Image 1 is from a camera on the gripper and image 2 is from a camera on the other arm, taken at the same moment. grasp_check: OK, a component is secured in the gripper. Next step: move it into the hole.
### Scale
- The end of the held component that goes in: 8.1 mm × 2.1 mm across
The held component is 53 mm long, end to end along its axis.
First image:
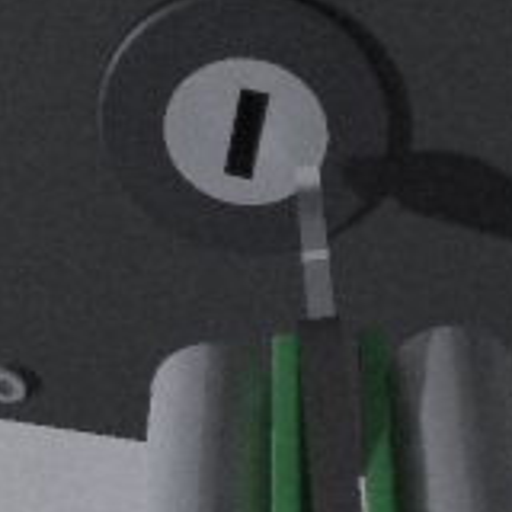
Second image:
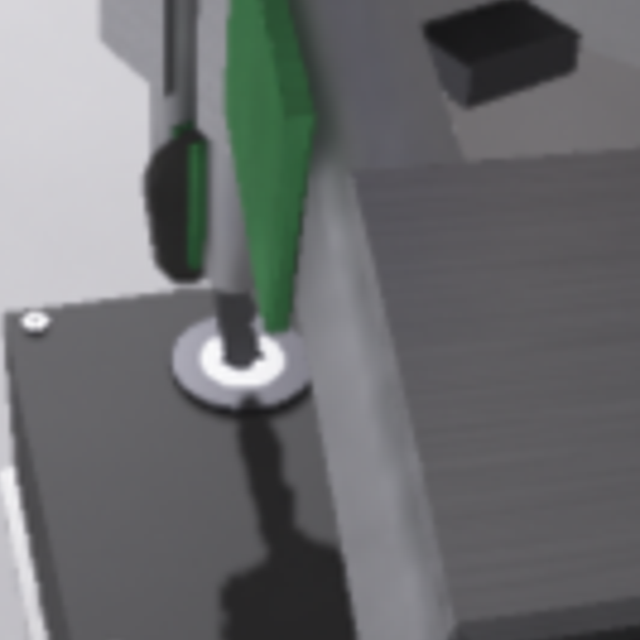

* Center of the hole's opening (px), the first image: (246, 134)
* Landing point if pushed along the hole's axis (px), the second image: (245, 380)

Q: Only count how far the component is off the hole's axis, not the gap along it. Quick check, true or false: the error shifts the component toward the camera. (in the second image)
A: True

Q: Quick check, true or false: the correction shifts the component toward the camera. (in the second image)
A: False

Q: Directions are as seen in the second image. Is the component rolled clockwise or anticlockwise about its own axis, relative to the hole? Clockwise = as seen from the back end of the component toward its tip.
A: Anticlockwise

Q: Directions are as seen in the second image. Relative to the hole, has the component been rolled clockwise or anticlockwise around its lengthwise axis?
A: Anticlockwise

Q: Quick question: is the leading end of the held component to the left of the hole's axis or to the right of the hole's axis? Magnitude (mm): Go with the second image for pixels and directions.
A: 0.6 mm right
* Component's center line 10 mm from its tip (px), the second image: (242, 326)
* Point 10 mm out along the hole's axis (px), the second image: (244, 314)
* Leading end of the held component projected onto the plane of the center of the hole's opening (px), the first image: (307, 158)
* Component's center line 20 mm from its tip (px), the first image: (325, 349)
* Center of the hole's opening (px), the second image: (242, 359)
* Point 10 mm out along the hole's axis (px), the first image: (243, 199)

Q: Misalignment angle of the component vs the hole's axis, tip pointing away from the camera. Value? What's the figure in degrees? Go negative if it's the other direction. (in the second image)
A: 7

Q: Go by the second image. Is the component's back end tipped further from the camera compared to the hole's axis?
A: No

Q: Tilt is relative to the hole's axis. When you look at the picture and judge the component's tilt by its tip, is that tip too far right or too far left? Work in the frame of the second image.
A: The tip is too far right.
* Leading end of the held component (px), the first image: (307, 178)
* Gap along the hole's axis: 3.1 mm
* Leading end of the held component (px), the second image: (245, 366)
